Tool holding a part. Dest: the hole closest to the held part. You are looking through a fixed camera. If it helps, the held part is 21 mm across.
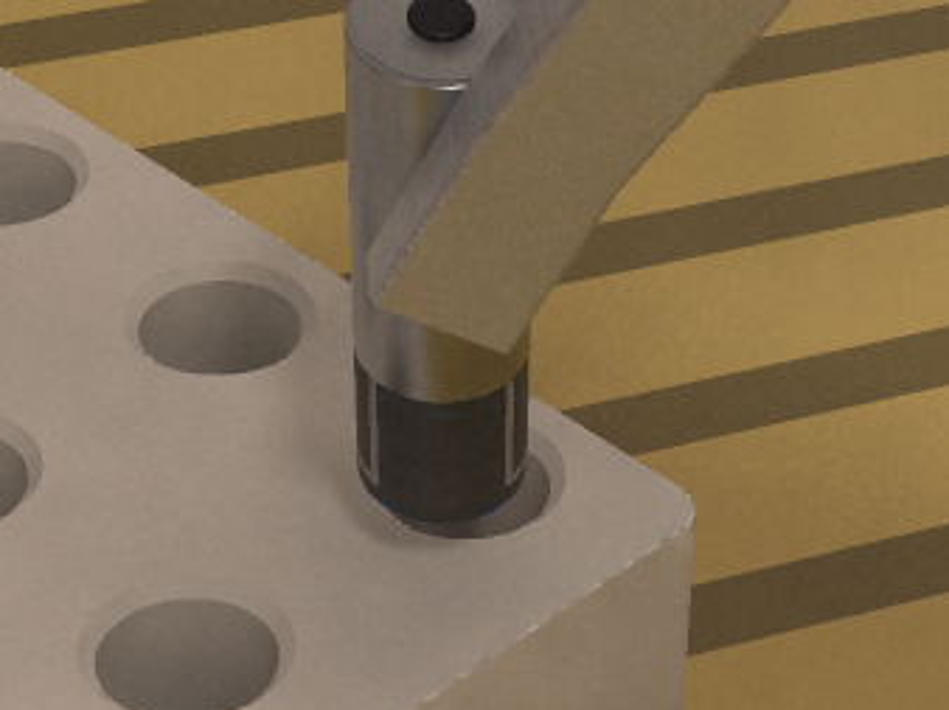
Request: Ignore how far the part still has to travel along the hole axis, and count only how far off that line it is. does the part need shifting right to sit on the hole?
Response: yes

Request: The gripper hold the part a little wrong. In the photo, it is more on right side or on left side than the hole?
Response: Left side

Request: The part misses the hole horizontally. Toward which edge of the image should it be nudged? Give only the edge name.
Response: right

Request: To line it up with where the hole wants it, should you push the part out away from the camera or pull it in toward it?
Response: Push out

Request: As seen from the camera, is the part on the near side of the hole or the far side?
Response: near

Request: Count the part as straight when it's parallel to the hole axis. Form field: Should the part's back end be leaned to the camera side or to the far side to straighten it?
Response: The back end should be leaned 8.2° to the far side.

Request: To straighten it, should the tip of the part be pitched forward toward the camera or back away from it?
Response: The tip should be pitched forward toward the camera.
